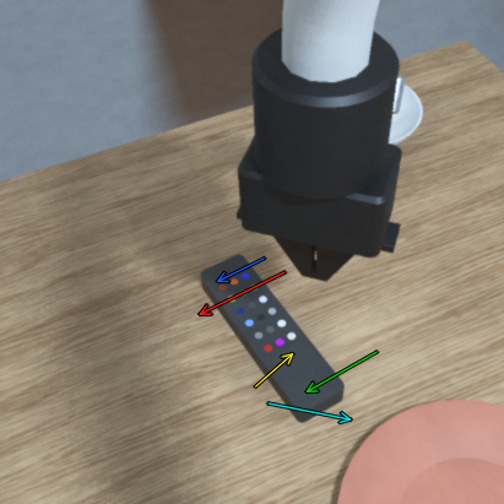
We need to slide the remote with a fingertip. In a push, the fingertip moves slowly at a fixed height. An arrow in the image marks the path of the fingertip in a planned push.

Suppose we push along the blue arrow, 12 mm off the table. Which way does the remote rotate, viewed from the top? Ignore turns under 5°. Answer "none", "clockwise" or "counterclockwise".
counterclockwise
